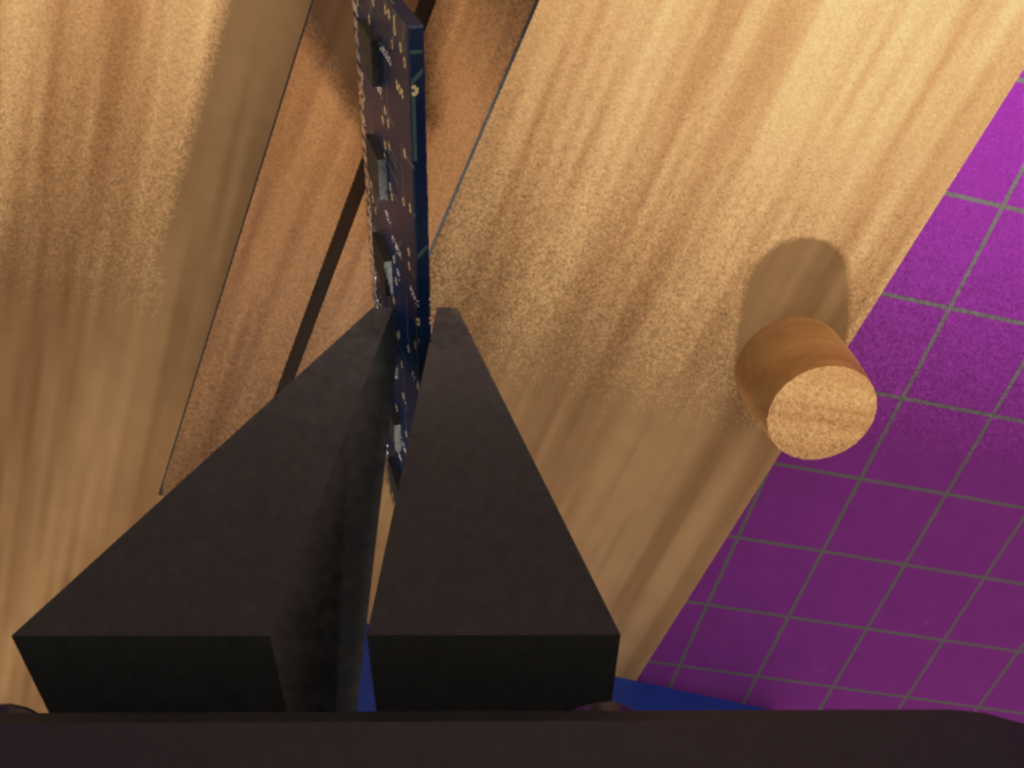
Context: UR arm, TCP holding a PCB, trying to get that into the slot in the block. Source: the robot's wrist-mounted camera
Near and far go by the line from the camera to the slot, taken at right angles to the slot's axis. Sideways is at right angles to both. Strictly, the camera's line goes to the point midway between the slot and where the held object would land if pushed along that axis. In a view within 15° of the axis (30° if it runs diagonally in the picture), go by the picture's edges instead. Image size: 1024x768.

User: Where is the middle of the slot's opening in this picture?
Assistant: (334, 251)
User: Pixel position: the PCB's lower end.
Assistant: (376, 270)
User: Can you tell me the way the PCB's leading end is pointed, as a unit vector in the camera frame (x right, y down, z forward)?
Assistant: [-0.30, -0.59, 0.75]
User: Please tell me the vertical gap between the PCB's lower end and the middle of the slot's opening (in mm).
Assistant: 6.6
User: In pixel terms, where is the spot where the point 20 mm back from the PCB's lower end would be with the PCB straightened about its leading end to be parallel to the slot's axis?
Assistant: (361, 324)
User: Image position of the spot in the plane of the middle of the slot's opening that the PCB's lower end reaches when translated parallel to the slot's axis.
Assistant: (380, 255)
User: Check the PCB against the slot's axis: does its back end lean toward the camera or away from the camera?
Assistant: Away
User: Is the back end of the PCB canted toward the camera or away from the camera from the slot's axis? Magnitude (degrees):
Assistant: 2° away
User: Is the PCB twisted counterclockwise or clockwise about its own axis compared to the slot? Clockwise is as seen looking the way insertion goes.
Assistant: Counterclockwise
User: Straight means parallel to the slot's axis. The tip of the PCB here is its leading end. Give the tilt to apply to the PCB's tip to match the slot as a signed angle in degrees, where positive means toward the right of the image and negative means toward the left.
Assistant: +18°
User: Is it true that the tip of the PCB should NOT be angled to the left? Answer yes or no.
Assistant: yes
